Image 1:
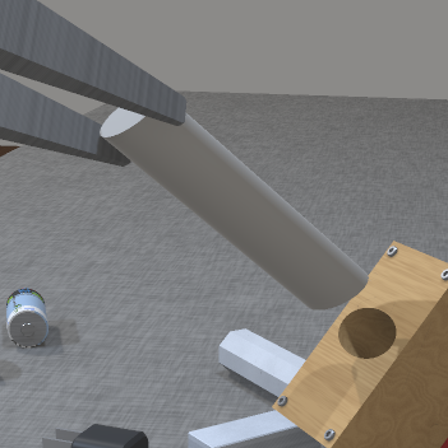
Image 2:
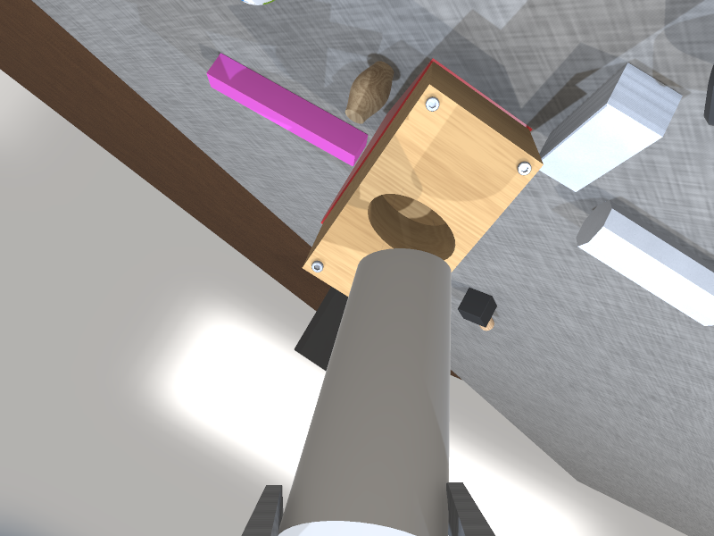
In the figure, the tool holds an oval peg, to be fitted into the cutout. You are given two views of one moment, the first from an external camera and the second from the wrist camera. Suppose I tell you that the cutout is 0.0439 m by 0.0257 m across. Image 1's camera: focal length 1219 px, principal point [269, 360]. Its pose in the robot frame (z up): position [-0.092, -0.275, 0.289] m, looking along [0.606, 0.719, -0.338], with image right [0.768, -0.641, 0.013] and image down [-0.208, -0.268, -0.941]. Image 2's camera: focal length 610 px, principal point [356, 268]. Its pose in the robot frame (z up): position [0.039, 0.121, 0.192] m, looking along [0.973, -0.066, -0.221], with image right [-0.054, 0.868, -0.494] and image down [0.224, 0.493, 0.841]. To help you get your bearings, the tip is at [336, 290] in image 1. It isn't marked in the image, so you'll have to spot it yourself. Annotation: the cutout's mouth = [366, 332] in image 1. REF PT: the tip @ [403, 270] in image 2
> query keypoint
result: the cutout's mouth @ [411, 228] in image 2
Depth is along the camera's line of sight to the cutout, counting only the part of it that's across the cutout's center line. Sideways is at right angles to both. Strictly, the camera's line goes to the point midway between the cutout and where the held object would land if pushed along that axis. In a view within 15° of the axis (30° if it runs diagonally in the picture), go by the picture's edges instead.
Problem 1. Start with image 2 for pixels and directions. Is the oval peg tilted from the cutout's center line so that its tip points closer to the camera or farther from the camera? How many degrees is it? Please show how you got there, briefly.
If it were straight, the oval peg would be seen about 28° from end-on
It's seen about 29° from end-on
Its tail end leans 29 - 28 = 1° farther from the camera, so its tip points closer to the camera
Answer: 1 deg closer
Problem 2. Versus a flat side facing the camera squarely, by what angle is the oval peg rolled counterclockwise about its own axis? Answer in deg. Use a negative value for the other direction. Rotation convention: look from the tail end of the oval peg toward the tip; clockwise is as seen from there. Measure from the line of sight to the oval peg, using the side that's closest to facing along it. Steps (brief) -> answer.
Across its tip, its midline runs from [358, 268] to [450, 273]
Square to the camera, that would run from [358, 263] to [449, 278]
So it's rolled about 7° counterclockwise
Answer: 7
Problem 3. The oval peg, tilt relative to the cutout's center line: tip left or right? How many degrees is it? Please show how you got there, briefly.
Tip at [403, 270]
50 mm back along its center line: [393, 340]
If it were straight, that would be at [393, 339]
The difference has a component of 0.4 px left
At about 2.95 px/mm, that's 0.4 / 2.95 = 0.1 mm
Its tail end leans asin(0.1 / 50) = 0° that way
Answer: 0 deg
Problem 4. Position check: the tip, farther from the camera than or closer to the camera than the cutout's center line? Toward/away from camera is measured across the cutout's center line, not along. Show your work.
Image 2: tip at [403, 270], cutout at [411, 228]
Image 1: tip at [336, 290], cutout at [366, 332]
Let g be the gap along the axis, d the offset away from image 2's camera, and s the offset to the right in image 2
s ≈ -0.6 mm
In image 2 it looks 17.5 mm out along the axis: 0.41 g + 0.91 d = 17.5
In image 1 it looks 23.5 mm out along the axis: 0.81 g + 0.33 d + 0.49 s = 23.5
Solving: g = 26.4 mm, d = 7.3 mm
Answer: farther
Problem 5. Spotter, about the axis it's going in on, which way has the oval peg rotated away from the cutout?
Counterclockwise
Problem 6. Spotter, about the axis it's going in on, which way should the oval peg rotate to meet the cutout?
Clockwise
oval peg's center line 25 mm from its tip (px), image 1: [301, 260]
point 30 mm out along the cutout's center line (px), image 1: [326, 299]
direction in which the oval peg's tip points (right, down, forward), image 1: [0.66, 0.51, 0.55]
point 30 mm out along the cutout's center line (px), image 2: [407, 259]
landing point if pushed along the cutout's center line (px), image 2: [408, 243]
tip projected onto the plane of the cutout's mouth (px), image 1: [371, 319]
